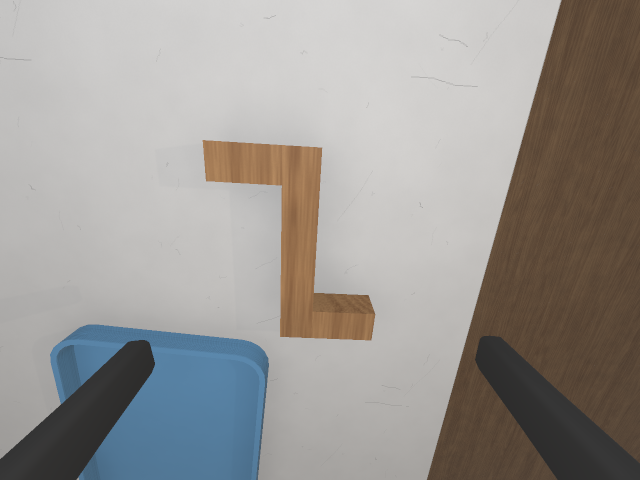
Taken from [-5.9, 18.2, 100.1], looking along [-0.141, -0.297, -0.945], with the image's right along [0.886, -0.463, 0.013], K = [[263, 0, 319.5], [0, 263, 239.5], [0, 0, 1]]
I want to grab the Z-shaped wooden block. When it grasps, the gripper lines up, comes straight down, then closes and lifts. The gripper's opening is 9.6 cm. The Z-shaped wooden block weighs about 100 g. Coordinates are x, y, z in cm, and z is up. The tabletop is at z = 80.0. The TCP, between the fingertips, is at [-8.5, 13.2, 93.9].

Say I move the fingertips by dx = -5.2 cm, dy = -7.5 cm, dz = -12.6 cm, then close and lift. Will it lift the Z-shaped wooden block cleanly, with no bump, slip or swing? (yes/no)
no

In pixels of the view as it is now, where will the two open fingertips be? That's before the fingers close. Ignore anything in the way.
[247, 330] and [359, 328]

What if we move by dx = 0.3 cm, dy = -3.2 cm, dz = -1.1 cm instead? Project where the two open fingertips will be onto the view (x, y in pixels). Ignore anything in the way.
[233, 390] and [491, 386]

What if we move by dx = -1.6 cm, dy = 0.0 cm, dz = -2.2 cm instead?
[154, 326] and [404, 323]

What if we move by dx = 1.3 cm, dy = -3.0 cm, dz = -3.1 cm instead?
[263, 339] and [485, 336]

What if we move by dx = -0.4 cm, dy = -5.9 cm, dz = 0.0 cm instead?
[249, 473] and [512, 468]
